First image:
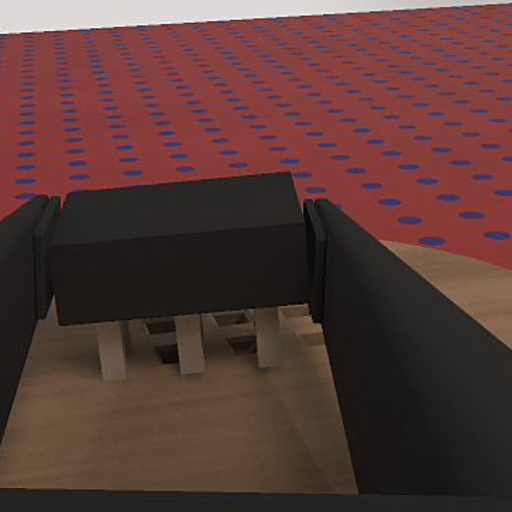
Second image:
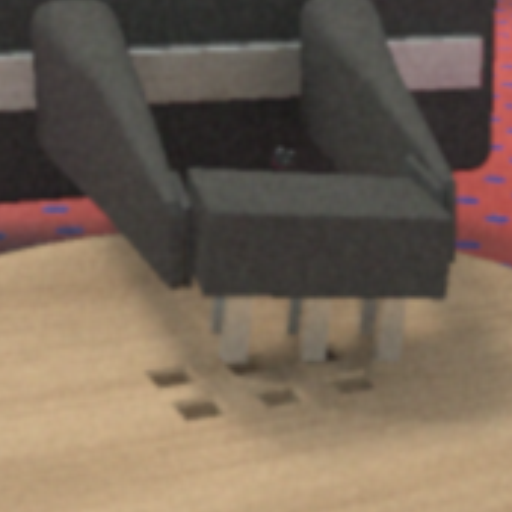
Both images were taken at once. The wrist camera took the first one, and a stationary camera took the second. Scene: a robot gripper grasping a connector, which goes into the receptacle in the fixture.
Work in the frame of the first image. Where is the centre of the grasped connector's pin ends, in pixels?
[192, 351]

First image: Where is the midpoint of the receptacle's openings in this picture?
[240, 330]

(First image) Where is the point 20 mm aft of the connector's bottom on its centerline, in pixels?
[179, 233]

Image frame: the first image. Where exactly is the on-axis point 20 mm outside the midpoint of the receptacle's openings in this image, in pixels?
[237, 217]

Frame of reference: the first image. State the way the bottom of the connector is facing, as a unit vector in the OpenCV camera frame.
[0.11, 0.95, 0.28]

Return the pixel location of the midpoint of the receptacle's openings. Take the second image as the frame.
[264, 379]

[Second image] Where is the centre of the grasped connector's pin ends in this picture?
[303, 343]

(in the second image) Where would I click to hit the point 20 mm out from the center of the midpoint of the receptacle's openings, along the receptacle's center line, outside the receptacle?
[269, 252]

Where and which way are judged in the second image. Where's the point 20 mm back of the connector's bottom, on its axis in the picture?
[315, 222]

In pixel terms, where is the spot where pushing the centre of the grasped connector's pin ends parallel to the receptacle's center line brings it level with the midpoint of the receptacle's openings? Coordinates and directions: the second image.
[302, 350]

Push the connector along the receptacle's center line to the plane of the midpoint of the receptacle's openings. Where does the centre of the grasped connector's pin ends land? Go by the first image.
[193, 357]

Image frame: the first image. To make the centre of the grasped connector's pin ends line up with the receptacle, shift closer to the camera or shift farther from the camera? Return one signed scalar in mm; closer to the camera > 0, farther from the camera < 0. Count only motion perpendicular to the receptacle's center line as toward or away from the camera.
-10

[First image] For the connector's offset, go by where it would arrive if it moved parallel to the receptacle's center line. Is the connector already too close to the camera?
Yes

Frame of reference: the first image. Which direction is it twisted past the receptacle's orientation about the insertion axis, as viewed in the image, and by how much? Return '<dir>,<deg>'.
clockwise,12

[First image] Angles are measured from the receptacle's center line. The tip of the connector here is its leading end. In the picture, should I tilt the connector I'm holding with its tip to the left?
Yes

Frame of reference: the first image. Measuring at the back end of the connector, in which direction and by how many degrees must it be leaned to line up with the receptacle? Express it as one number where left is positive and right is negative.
-4°
